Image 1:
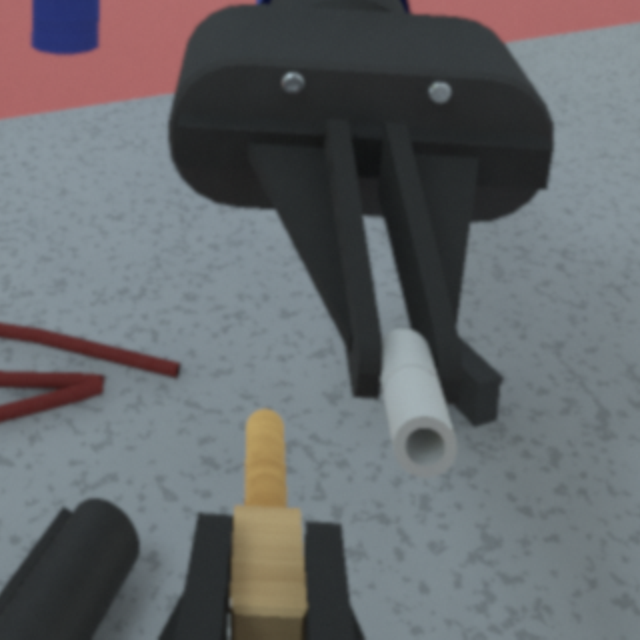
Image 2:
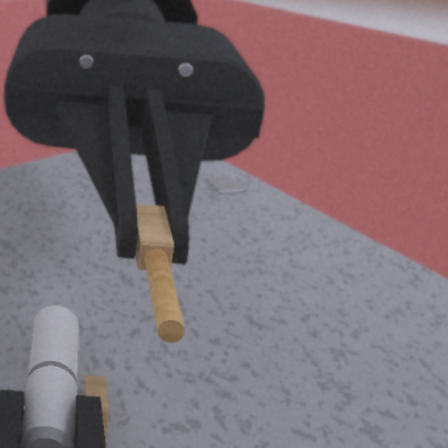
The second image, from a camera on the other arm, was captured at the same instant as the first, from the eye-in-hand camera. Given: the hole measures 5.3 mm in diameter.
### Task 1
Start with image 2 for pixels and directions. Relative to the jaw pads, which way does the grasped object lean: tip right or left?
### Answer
Right

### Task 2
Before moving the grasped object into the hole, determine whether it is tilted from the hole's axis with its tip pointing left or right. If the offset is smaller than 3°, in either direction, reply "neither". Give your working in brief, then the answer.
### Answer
Tip at (171, 331)
30 mm back along its center line: (149, 227)
If it were straight, that would be at (154, 227)
The difference has a component of 4.8 px left
At about 4.22 px/mm, that's 4.8 / 4.22 = 1.1 mm
Its back end leans asin(1.1 / 30) = 2° that way, so its tip points right
Answer: neither

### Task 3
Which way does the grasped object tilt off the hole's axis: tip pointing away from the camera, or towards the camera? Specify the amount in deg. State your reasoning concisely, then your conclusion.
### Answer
Tip at (171, 331)
30 mm back along its center line: (149, 227)
If it were straight, that would be at (154, 227)
The difference has a component of 0.5 px towards the camera
At about 3.67 px/mm, that's 0.5 / 3.67 = 0.1 mm
Its back end leans asin(0.1 / 30) = 0° that way
Answer: 0°

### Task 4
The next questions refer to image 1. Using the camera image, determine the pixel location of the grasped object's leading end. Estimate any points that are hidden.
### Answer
(265, 427)

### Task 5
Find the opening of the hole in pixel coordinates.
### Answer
(425, 446)

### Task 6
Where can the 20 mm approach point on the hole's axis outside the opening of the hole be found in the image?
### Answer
(452, 563)

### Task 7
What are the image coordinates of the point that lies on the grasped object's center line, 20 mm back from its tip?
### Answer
(266, 539)

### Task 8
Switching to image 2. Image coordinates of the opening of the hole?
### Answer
(56, 324)

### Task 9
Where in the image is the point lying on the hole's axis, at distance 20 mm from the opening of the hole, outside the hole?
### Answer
(62, 252)

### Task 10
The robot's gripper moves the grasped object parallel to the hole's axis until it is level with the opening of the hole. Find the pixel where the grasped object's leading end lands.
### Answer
(171, 332)

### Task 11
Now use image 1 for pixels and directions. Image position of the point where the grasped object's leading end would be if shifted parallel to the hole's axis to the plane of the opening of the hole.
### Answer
(265, 426)
